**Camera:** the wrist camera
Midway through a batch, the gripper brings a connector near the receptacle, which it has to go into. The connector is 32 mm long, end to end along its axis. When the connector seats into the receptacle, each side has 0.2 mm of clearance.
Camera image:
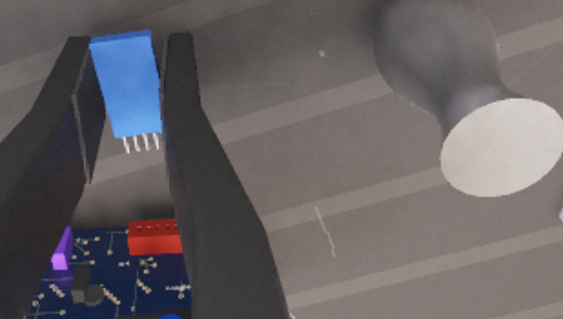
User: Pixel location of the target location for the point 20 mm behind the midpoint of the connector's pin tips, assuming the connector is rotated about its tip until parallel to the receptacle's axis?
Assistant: [139, 80]
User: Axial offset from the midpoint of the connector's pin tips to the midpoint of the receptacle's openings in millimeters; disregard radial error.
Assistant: 27.5 mm
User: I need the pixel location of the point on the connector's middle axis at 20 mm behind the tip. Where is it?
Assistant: [131, 81]
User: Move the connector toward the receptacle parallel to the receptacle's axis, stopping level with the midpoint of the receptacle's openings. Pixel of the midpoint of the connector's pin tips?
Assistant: [158, 229]
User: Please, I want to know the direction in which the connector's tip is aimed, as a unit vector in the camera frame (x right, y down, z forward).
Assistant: [0.15, 0.85, 0.51]
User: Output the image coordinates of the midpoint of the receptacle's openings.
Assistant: [158, 227]
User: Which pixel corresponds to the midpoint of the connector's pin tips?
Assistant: [148, 149]
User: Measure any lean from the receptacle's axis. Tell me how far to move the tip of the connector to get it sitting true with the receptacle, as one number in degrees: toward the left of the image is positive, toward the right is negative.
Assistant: 6°
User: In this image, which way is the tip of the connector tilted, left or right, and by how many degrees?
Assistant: Right, 6 degrees
